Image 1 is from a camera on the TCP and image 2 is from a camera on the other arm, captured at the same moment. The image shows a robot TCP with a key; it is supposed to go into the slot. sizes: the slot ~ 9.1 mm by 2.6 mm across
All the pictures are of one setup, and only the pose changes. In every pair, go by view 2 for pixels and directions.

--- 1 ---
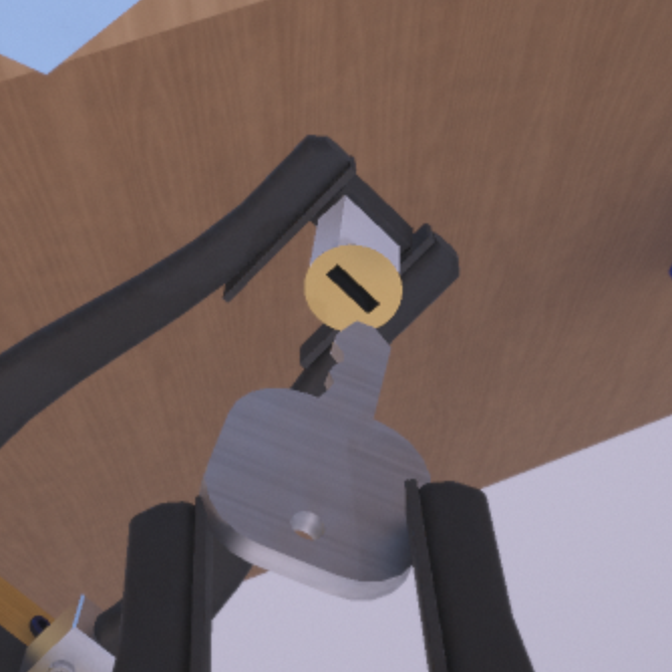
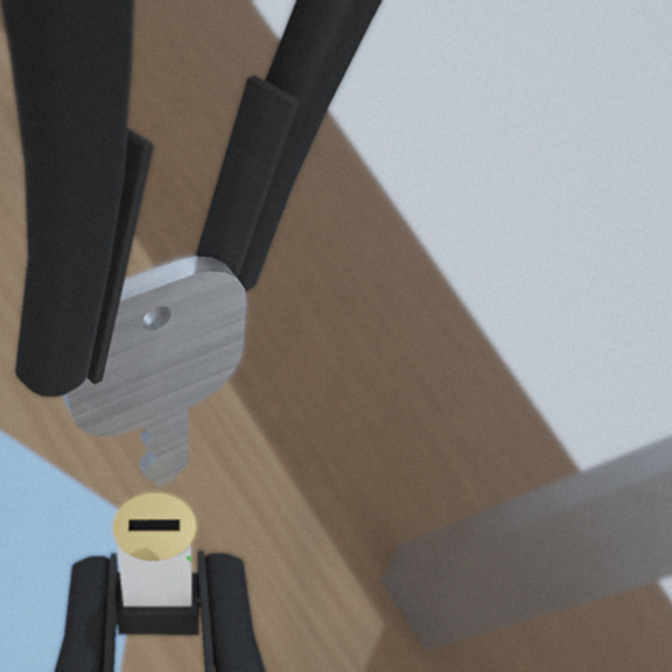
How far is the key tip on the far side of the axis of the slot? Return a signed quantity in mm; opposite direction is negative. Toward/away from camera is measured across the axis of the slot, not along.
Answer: 0.9

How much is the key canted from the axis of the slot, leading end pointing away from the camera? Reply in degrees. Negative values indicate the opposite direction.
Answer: 10
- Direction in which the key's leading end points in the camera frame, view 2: [0.05, 0.67, 0.74]

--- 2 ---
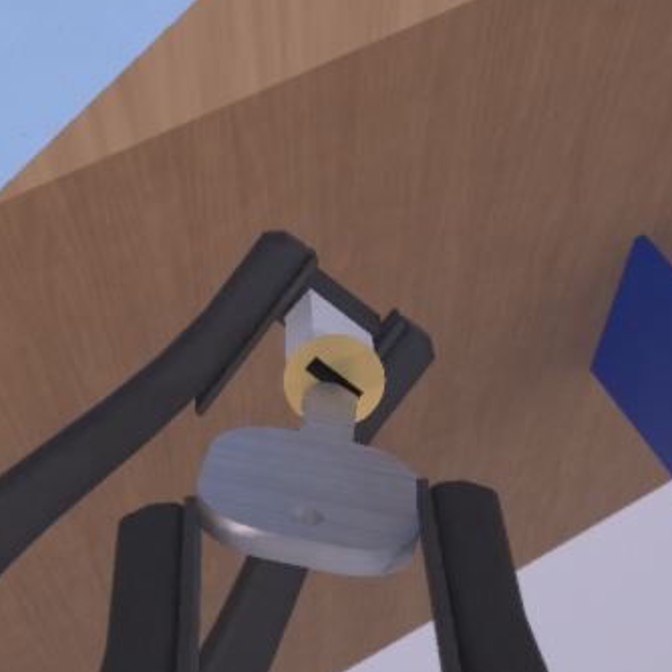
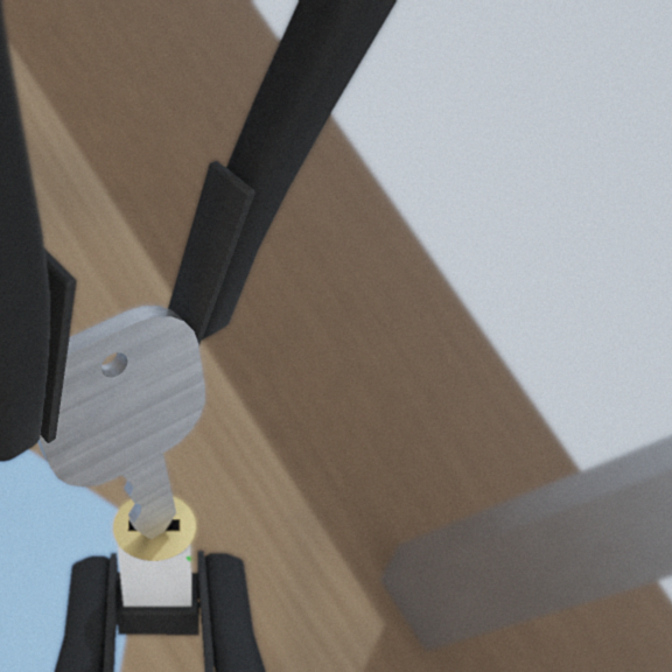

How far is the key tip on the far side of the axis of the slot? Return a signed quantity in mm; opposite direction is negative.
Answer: -1.5

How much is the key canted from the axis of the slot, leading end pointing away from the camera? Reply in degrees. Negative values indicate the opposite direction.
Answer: 1
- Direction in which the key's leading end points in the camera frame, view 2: [0.16, 0.76, 0.62]

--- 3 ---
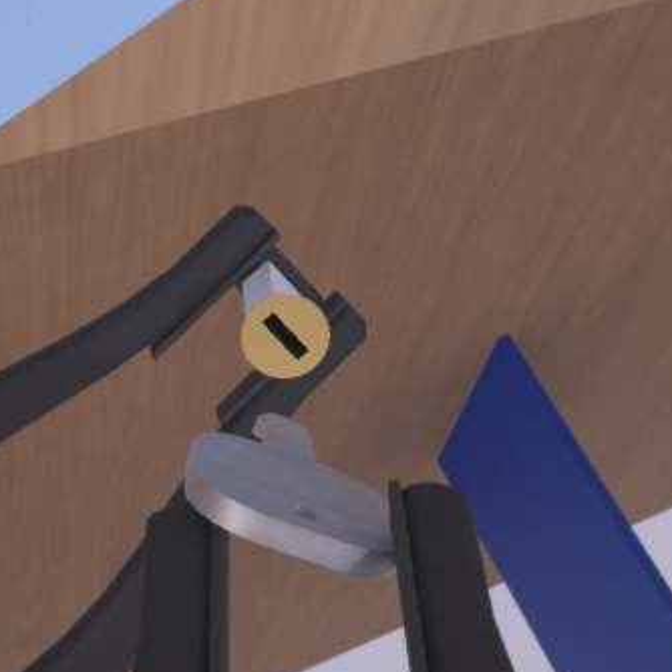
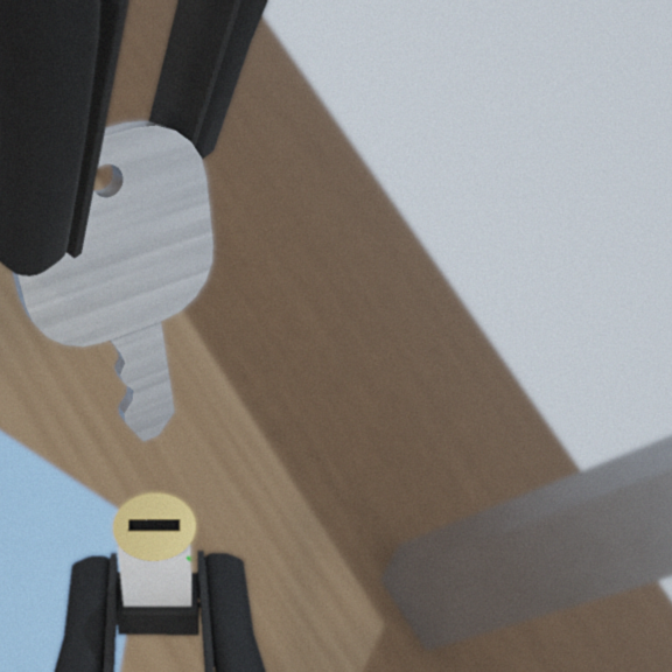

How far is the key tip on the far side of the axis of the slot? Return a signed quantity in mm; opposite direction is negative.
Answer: -4.2

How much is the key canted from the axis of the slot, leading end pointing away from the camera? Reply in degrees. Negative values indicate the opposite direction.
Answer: -6
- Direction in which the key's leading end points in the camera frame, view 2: [0.14, 0.84, 0.52]
